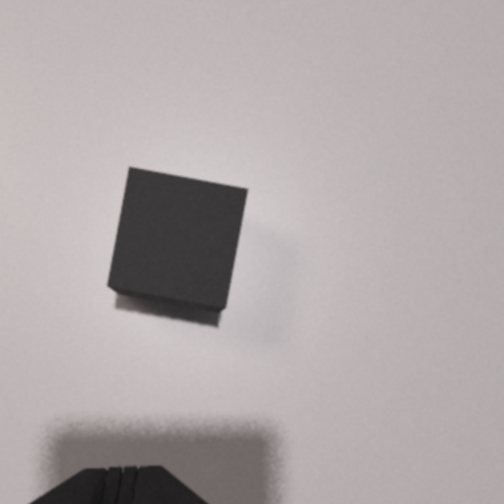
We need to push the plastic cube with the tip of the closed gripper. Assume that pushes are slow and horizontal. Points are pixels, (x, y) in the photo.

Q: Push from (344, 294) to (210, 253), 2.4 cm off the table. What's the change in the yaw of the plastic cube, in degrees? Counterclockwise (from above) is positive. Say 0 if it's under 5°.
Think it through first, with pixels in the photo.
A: In the photo, it goes mostly left.
The center of mass is at (177, 245).
The push's line passes through the center of mass.
Pushing left, through the center of mass, slides it with almost no turn.
Answer: 0
